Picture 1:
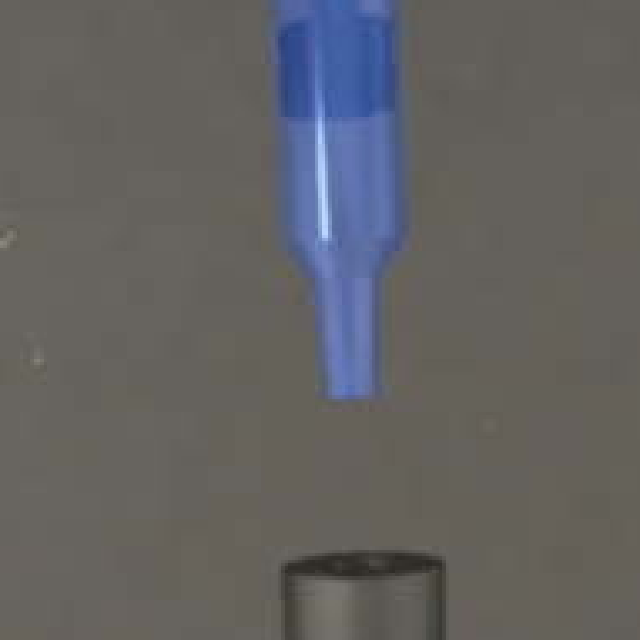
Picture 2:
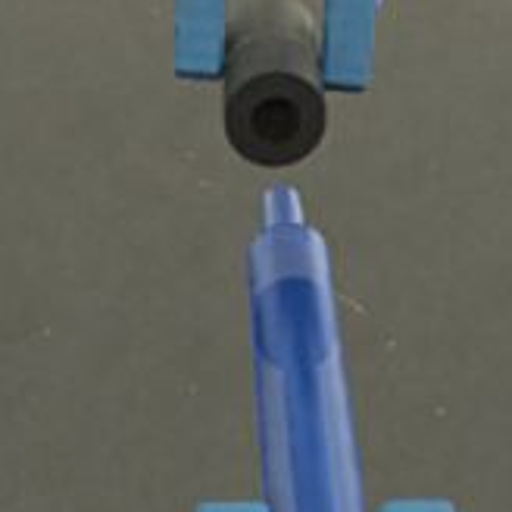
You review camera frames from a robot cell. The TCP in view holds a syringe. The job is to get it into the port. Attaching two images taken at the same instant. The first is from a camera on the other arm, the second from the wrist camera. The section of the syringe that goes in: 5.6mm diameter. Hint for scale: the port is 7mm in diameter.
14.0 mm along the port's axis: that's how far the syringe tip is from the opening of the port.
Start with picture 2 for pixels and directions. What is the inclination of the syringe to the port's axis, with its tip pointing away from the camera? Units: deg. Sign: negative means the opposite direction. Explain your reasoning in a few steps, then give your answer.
Tip at (280, 200)
50 mm back along its center line: (311, 475)
If it were straight, that would be at (303, 476)
The difference has a component of 0.3 px away from the camera
At about 6.71 px/mm, that's 0.3 / 6.71 = 0.0 mm
Its rear end leans asin(0.0 / 50) = 0° that way
So: 0
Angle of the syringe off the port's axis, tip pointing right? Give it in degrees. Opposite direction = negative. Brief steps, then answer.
Tip at (280, 200)
50 mm back along its center line: (311, 475)
If it were straight, that would be at (303, 476)
The difference has a component of 7.2 px right
At about 9.67 px/mm, that's 7.2 / 9.67 = 0.7 mm
Its rear end leans asin(0.7 / 50) = 1° that way, so its tip points left
So: -1
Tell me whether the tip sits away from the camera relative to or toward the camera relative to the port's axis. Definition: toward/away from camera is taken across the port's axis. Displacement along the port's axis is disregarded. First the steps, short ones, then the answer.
Picture 2: tip at (280, 200), port at (275, 121)
Picture 1: tip at (350, 397), port at (362, 564)
Let g be the gap along the axis, d the offset away from picture 2's camera, and s the offset to the right in picture 2
s ≈ -0.2 mm
In picture 2 it looks 9.8 mm out along the axis: 0.49 g + 0.87 d = 9.8
In picture 1 it looks 14.3 mm out along the axis: 0.99 g + 0.16 d - 0.04 s = 14.3
Solving: g = 13.9 mm, d = 3.4 mm
So: Away
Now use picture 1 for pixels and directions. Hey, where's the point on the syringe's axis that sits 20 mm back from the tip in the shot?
(339, 145)
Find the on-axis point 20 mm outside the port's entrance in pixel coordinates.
(356, 323)
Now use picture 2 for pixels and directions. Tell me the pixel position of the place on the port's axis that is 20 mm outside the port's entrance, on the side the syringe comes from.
(282, 204)
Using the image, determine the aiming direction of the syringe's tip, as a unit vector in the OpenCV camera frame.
[-0.03, -0.76, 0.65]
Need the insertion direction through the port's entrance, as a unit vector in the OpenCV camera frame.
[-0.02, -0.76, 0.65]
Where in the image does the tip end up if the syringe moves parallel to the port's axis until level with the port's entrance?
(276, 143)
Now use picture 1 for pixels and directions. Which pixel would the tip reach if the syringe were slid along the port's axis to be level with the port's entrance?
(354, 558)
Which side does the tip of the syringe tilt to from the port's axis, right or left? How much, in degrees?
1° right
